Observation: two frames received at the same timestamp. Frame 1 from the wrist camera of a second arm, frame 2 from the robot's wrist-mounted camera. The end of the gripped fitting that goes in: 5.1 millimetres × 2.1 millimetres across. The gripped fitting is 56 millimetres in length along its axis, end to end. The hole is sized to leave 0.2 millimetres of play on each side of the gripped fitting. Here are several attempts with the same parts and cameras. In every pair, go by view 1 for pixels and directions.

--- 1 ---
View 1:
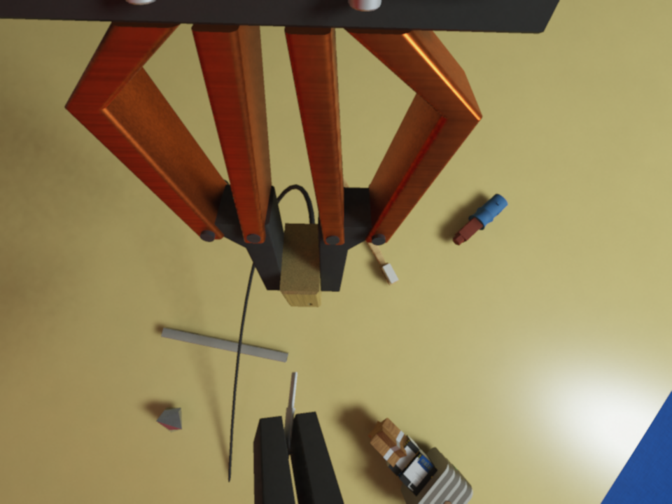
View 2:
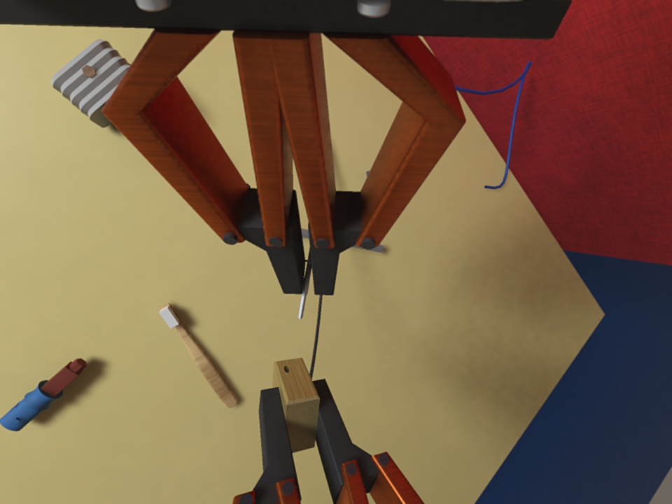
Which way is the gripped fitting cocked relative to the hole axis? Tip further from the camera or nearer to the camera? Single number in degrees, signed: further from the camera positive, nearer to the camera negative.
6

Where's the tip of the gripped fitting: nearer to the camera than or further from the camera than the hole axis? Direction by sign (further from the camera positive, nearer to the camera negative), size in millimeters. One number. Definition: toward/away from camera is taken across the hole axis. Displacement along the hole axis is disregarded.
1
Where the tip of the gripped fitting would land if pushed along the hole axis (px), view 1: [298, 304]
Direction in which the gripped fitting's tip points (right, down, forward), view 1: [0.06, -0.90, 0.44]

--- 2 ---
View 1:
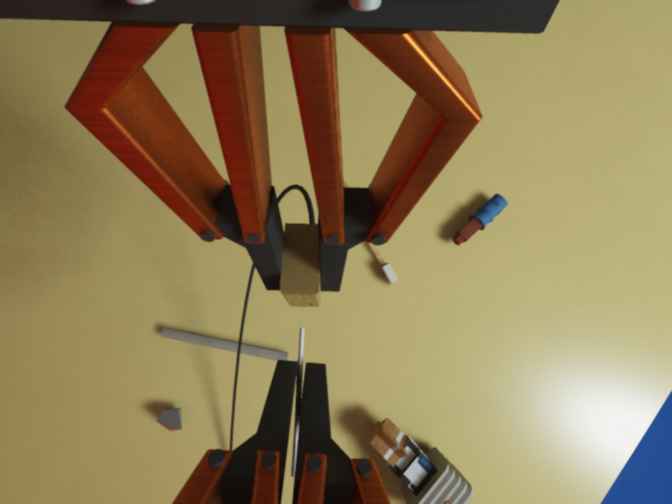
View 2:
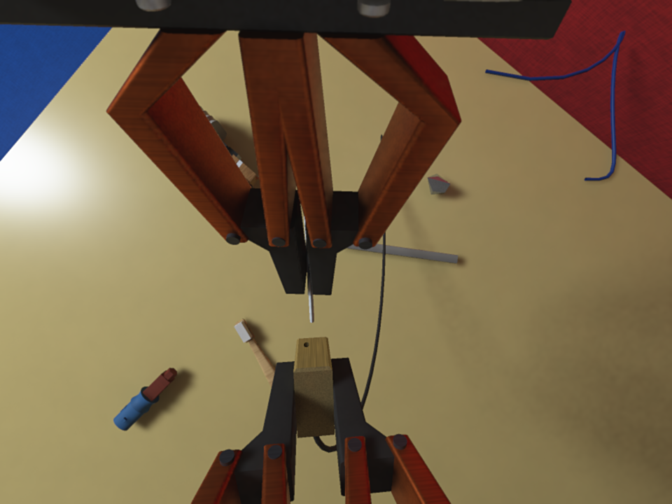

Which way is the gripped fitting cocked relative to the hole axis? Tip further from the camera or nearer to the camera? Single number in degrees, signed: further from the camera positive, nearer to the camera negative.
1

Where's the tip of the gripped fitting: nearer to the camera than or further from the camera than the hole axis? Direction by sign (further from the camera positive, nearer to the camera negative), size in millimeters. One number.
2
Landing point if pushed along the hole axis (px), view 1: [303, 304]
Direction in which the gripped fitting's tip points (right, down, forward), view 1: [0.01, -0.93, 0.36]
